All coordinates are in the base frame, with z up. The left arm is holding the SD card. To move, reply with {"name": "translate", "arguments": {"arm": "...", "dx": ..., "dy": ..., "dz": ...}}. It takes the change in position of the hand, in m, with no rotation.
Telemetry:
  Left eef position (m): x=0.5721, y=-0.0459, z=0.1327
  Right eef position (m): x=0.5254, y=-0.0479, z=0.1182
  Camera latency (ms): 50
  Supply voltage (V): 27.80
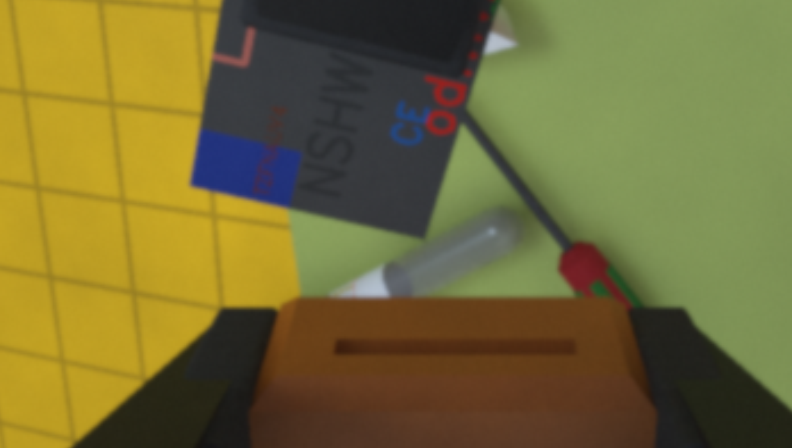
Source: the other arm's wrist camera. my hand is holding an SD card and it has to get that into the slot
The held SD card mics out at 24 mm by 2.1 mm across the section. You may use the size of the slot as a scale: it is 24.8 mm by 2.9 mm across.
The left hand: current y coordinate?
-0.0459 m
